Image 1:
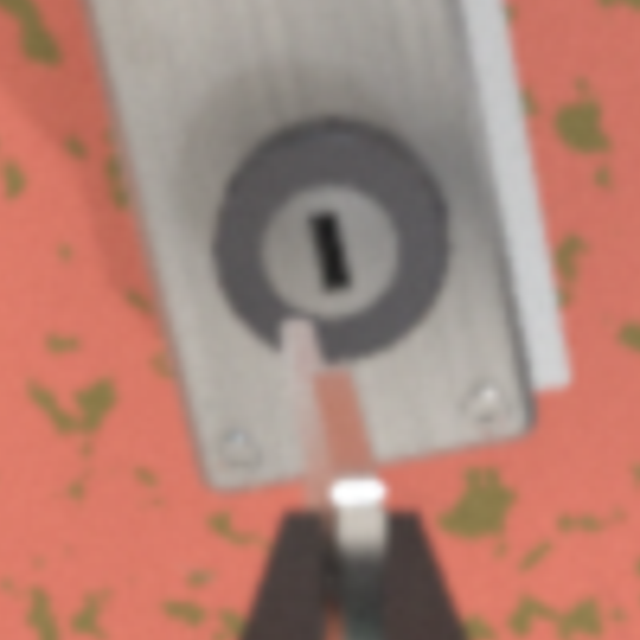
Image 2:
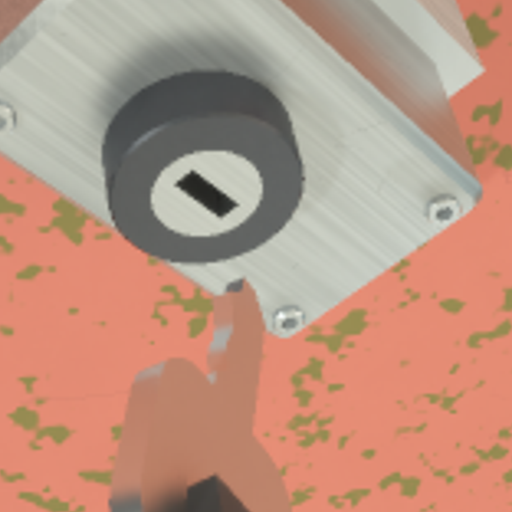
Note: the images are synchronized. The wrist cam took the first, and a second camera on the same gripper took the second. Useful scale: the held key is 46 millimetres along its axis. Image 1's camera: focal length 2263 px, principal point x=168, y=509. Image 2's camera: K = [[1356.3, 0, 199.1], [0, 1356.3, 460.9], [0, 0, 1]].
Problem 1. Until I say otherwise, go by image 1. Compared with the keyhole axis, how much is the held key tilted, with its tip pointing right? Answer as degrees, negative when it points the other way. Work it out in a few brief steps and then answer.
Tip at x=294, y=340
30 mm back along its center line: x=335, y=516
If it were straight, that would be at x=280, y=452
The difference has a component of 61.8 px right
At about 11.72 px/mm, that's 61.8 / 11.72 = 5.3 mm
Its back end leans asin(5.3 / 30) = 10° that way, so its tip points left
Answer: -10
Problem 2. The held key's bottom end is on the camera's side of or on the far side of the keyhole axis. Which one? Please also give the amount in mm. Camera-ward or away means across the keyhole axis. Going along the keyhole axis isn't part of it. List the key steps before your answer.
Image 1: tip at x=294, y=340, keyhole at x=330, y=252
Image 2: tip at x=240, y=287, keyhole at x=206, y=194
Let g be the gap along the axis, d the offset away from image 1's camera, and s the offset to the right in image 1
s ≈ -2.7 mm
In image 1 it looks 8.7 mm out along the axis: 0.28 g + 0.96 d + 0.02 s = 8.7
In image 2 it looks 11.0 mm out along the axis: 0.68 g - 0.71 d + 0.21 s = 11.0
Solving: g = 20.3 mm, d = 3.2 mm
Answer: 3.2 mm to the far side
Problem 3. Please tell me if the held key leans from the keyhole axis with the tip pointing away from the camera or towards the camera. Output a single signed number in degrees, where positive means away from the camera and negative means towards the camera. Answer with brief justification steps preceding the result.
Tip at x=294, y=340
30 mm back along its center line: x=335, y=516
If it were straight, that would be at x=280, y=452
The difference has a component of 62.9 px away from the camera
At about 10.84 px/mm, that's 62.9 / 10.84 = 5.8 mm
Its back end leans asin(5.8 / 30) = 11° that way, so its tip points towards the camera
Answer: -11
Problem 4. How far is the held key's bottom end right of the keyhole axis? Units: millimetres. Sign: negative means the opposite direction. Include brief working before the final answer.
Tip at x=294, y=340, keyhole at x=330, y=252
Gap along the axis ≈ 20.5 mm
Pushed straight in, it lands at x=301, y=278
Its miss has a component of 25.9 px left
Scale that way ≈ 9.54 px/mm
Offset = 25.9 / 9.54 = 2.7 mm
Answer: -2.7
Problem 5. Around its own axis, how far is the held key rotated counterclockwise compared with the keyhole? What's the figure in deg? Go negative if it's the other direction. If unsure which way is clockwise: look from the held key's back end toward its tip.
-11
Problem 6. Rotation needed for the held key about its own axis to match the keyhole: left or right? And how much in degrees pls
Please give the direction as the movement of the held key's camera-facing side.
11° left
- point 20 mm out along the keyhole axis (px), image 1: x=325, y=310
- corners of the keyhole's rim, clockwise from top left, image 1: x=306, y=215, x=336, y=209, x=353, y=288, x=324, y=294
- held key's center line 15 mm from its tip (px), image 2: x=227, y=378
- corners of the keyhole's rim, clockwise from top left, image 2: x=173, y=184, x=192, y=169, x=239, y=204, x=220, y=218
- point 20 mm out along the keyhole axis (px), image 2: x=230, y=310
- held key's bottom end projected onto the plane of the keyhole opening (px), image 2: x=215, y=168
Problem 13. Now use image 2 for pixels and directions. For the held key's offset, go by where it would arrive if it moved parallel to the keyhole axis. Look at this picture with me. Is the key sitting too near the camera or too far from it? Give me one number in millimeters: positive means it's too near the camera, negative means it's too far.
+3.8 mm
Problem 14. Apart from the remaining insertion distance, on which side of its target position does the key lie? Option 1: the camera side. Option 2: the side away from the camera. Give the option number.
1
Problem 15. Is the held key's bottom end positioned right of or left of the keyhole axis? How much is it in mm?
1.7 mm right
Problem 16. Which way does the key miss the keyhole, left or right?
right
